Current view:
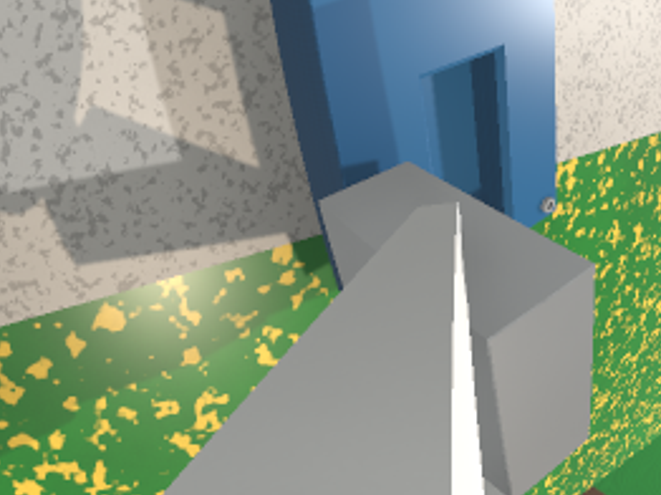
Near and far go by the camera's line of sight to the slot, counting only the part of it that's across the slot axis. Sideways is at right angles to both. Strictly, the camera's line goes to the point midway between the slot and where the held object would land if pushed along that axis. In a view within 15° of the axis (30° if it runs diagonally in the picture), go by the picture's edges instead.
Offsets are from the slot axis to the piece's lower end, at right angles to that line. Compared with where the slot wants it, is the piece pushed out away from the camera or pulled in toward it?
Pulled in
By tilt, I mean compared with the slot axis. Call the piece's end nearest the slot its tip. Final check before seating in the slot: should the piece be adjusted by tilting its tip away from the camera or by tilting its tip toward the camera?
It should be adjusted by tilting its tip 3.9° toward the camera.
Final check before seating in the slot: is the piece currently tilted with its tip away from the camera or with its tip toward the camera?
It is tilted with its tip 3.9° away from the camera.
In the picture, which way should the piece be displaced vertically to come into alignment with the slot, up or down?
Up
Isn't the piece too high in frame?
No
